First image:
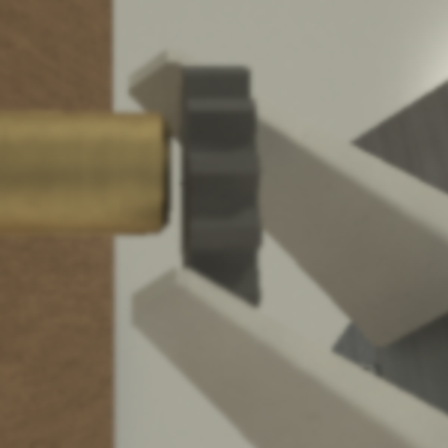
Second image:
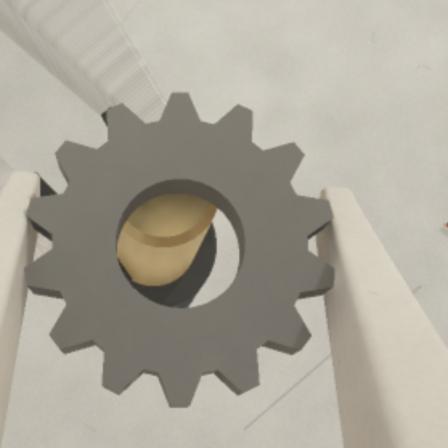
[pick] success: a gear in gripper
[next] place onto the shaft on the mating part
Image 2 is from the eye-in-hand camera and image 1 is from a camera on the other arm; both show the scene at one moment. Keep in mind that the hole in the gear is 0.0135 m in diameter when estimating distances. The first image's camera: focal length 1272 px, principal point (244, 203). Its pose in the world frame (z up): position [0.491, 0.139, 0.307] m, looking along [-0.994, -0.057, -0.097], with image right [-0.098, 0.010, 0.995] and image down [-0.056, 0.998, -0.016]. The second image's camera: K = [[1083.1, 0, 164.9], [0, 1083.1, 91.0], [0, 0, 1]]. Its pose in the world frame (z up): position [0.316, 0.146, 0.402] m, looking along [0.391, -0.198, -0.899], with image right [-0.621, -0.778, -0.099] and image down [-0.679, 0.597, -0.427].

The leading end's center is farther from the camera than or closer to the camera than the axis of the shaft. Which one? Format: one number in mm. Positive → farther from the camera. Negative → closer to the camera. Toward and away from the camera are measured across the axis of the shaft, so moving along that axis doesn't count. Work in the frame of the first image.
6.7
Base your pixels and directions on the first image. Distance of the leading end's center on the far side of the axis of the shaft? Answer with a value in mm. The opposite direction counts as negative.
6.7
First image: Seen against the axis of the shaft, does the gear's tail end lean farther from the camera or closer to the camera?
Closer
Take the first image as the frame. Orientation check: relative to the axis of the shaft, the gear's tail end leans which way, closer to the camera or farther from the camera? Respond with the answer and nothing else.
Closer
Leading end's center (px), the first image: (185, 210)
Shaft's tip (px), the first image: (168, 173)
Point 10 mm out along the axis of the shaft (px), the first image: (261, 173)
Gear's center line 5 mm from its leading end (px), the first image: (229, 209)
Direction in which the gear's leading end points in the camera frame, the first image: [-1.00, 0.02, -0.08]
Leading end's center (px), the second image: (178, 253)
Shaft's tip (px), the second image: (163, 188)
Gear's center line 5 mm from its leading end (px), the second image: (179, 245)
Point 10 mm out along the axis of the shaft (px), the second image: (166, 171)
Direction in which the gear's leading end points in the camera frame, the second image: [-0.02, 0.31, 0.95]
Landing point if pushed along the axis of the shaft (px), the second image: (177, 255)
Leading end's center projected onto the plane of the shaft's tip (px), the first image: (165, 210)
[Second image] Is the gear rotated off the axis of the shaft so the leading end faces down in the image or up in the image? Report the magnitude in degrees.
2° down
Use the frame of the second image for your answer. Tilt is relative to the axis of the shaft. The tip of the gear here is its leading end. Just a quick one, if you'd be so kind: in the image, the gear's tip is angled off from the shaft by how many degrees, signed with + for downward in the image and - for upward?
+2°
